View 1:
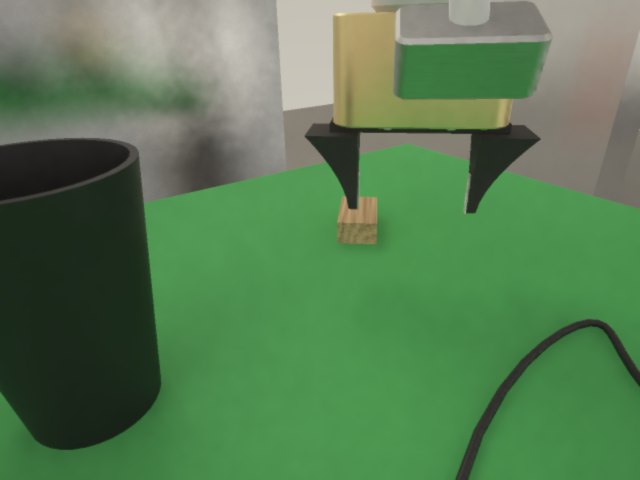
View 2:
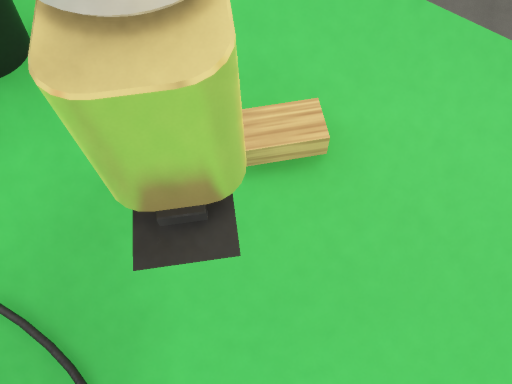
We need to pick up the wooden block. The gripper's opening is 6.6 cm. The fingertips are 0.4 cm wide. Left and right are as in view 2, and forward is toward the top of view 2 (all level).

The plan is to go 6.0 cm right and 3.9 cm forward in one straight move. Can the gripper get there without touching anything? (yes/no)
yes
